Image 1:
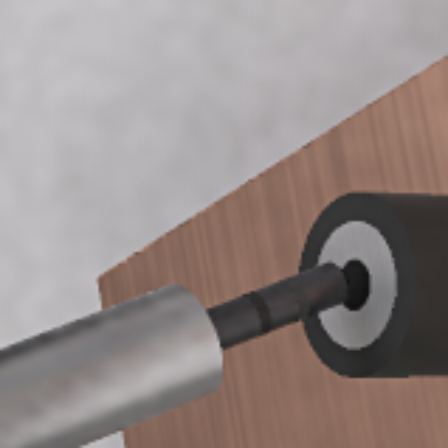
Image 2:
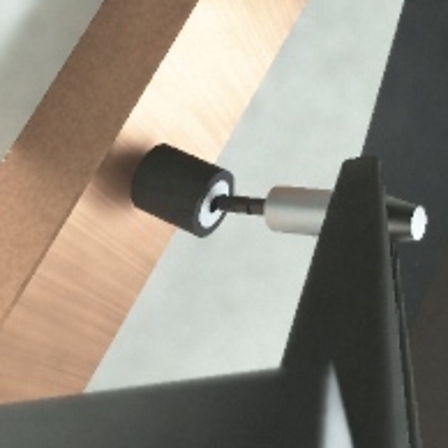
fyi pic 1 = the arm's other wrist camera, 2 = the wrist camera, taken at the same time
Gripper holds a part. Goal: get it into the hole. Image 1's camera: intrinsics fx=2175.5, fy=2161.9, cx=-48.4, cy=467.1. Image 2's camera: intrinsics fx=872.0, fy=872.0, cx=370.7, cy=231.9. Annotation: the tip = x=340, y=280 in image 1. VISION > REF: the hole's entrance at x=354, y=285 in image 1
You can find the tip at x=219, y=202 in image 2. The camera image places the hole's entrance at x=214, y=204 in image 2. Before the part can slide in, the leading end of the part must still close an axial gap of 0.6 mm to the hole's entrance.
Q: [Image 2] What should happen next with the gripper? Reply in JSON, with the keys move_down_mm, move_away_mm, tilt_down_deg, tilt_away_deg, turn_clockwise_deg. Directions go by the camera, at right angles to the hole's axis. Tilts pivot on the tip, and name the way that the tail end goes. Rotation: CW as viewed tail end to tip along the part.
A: {"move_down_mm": 0.8, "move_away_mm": -0.8, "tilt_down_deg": 15, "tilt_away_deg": 14, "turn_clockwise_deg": 0}
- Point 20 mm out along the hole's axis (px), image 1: x=139, y=283
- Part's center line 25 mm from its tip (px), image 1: x=66, y=388
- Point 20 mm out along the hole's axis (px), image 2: x=299, y=242
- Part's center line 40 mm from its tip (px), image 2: x=396, y=220
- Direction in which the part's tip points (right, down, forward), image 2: [-0.88, -0.10, 0.46]
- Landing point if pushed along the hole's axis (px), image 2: x=217, y=201
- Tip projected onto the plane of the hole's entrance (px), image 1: x=346, y=280
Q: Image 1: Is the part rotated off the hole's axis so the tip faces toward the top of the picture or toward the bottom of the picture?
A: Up
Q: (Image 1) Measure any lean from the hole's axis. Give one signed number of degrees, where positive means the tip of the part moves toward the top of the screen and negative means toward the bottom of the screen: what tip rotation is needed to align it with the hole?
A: -19
